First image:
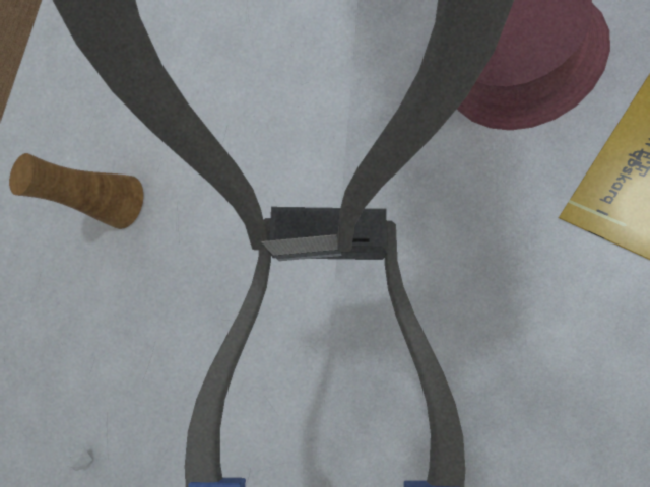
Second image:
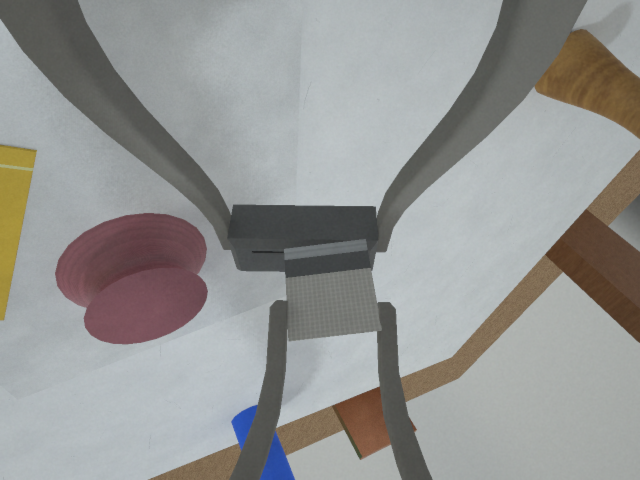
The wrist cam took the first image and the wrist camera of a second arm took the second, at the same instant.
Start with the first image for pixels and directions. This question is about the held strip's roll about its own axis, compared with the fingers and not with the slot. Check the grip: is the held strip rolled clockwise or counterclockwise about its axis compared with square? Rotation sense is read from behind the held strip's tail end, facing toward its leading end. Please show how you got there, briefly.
Across its leading end, its midline runs from x=280, y=260 to x=340, y=255
Square in the fingers, that would run from x=280, y=257 to x=340, y=257
So it's rolled about 5° counterclockwise
So: Counterclockwise
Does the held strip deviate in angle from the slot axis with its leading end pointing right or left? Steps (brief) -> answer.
Leading end at x=310, y=257
20 mm back along its center line: x=302, y=245
If it were straight, that would be at x=308, y=245
The difference has a component of 6.1 px left
At about 2.9 px/mm, that's 6.1 / 2.9 = 2.1 mm
Its tail end leans asin(2.1 / 20) = 6° that way, so its leading end points right
So: Right
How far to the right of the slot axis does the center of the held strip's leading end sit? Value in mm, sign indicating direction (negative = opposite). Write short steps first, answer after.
Leading end at x=310, y=257, slot at x=337, y=239
Gap along the axis ≈ 1.8 mm
Pushed straight in, it lands at x=310, y=258
Its miss has a component of 27.0 px left
Scale that way ≈ 2.53 px/mm
Offset = 27.0 / 2.53 = 10.7 mm
So: -10.7
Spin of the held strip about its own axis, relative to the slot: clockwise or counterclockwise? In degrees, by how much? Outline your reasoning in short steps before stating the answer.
Across its leading end, its midline runs from x=280, y=260 to x=340, y=255
Matched to the slot, that would run from x=280, y=257 to x=340, y=257
So it's rolled about 5° counterclockwise
So: Counterclockwise, 5 deg
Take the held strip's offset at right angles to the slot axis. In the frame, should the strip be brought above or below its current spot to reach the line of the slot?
Above
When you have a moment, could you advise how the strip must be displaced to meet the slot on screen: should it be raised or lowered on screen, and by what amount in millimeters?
Raised, 7.7 mm
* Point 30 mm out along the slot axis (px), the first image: x=340, y=217
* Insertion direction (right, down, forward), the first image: [-0.01, 0.25, 0.97]
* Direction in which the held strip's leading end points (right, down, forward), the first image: [0.10, 0.26, 0.96]
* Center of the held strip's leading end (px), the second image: x=324, y=244
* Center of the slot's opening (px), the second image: x=291, y=253
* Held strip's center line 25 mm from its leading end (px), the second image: x=333, y=321
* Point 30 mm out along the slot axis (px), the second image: x=285, y=343
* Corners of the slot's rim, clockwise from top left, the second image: x=251, y=251, x=331, y=252, x=331, y=254, x=252, y=253
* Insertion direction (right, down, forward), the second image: [0.02, -0.82, 0.58]
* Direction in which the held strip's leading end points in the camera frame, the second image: [-0.09, -0.82, 0.57]
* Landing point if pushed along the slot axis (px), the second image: x=324, y=239
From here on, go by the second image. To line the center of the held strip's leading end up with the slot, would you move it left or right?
Left
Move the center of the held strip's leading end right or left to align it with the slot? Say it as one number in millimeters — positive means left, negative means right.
+10.1
